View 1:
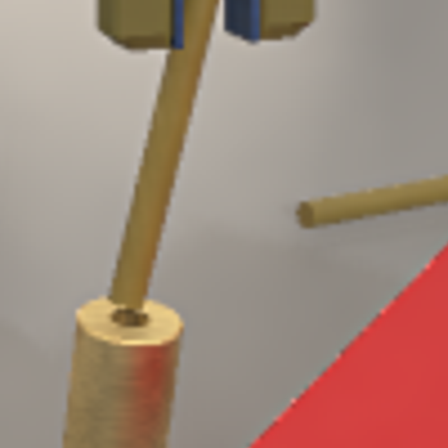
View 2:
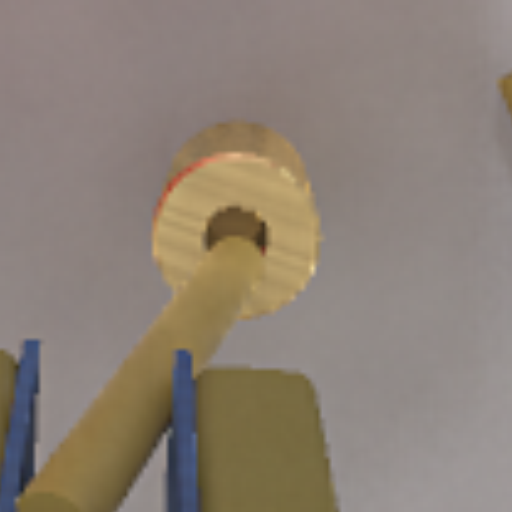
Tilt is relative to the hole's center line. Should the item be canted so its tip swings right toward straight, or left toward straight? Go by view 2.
Left

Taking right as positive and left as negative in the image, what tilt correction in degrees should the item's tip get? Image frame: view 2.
-9°

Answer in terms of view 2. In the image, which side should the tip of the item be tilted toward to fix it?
Left

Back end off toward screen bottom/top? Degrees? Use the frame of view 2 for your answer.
Toward screen bottom, 5°

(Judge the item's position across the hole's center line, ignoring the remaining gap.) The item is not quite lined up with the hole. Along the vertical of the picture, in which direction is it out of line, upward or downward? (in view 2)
Downward
